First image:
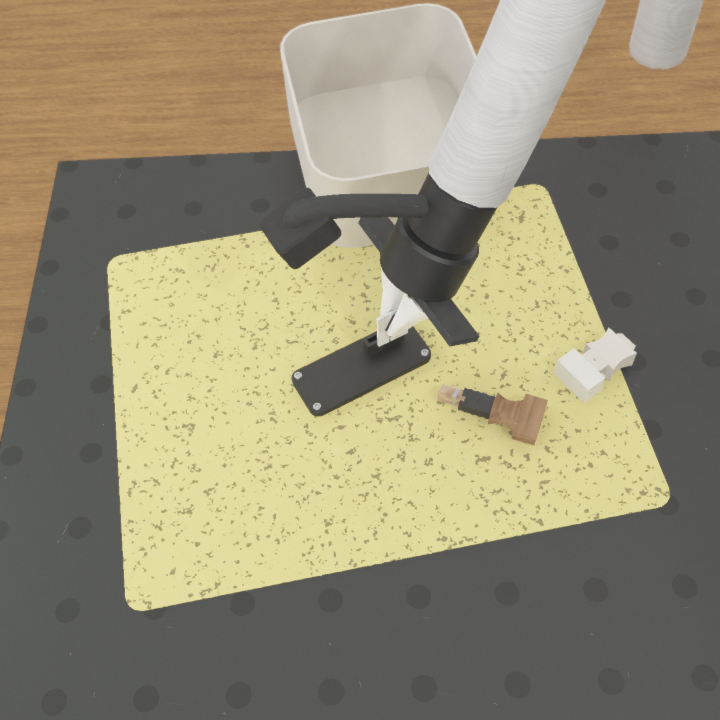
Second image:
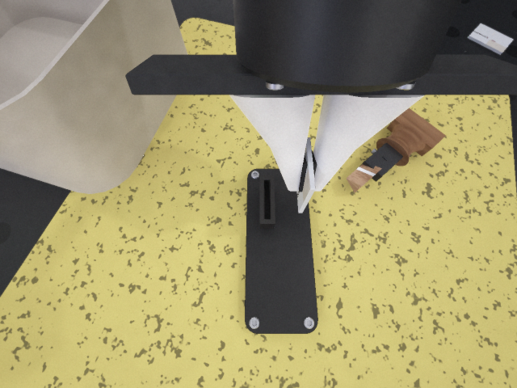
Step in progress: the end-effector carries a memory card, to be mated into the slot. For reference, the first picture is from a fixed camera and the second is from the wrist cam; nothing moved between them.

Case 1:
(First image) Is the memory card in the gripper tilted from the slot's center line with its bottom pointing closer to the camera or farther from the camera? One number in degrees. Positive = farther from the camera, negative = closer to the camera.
-1
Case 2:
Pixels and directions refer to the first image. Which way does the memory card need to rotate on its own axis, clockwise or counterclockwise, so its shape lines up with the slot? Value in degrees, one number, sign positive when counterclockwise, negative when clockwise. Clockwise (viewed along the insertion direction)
0
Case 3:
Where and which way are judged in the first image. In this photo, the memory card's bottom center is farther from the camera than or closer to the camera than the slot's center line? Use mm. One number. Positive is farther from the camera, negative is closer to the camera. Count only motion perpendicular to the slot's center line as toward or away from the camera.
-15
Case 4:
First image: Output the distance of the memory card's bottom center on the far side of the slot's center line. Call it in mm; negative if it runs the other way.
-15
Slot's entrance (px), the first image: (383, 333)
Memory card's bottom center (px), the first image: (392, 338)
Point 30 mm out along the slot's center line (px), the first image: (382, 309)
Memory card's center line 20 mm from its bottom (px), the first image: (392, 322)
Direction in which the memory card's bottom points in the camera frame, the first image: [0.03, 0.56, 0.83]
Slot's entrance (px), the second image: (267, 198)
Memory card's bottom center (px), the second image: (298, 191)
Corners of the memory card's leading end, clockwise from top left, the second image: (295, 171), (299, 171), (302, 212), (298, 213)
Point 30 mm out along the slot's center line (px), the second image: (269, 178)
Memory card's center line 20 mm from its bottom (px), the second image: (305, 175)
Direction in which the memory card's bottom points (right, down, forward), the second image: [0.02, 0.37, 0.93]
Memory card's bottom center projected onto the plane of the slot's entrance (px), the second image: (294, 200)
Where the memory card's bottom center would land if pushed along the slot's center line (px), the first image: (393, 350)
